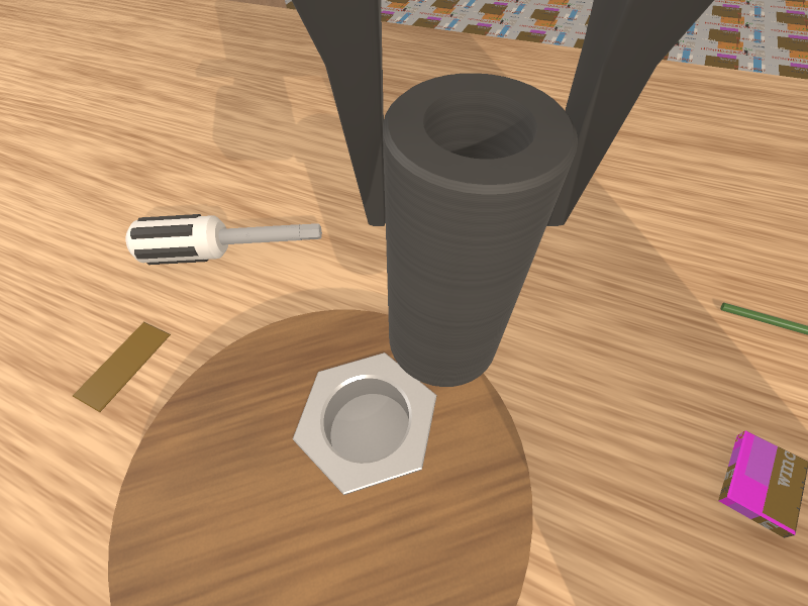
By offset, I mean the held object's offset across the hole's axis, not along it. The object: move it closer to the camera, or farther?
Closer

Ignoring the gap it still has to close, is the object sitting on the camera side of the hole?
No

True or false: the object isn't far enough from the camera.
False

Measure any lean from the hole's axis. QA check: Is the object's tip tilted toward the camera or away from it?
The tip is tilted 3° away from the camera.

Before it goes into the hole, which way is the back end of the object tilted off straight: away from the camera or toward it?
The back end is tilted 3° toward the camera.

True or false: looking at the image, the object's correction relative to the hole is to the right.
False

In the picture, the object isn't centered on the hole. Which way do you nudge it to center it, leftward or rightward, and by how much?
Leftward, 27.0 mm

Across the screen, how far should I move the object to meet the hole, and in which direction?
27.0 mm to the left

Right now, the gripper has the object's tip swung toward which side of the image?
Left

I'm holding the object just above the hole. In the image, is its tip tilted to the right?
No

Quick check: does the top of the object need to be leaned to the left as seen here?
Yes.
